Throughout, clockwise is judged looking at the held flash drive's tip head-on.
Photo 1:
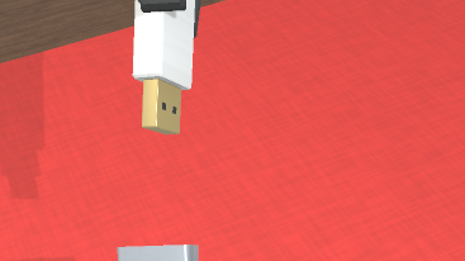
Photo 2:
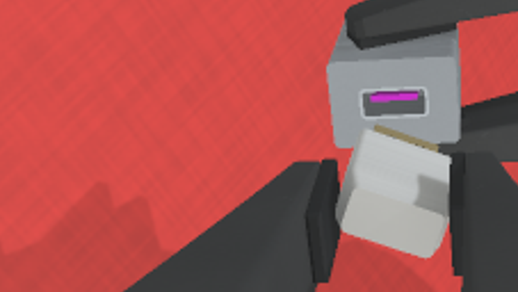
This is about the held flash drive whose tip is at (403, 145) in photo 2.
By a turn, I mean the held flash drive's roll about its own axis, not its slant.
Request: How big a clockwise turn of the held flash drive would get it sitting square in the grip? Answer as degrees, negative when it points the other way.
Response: 22.9
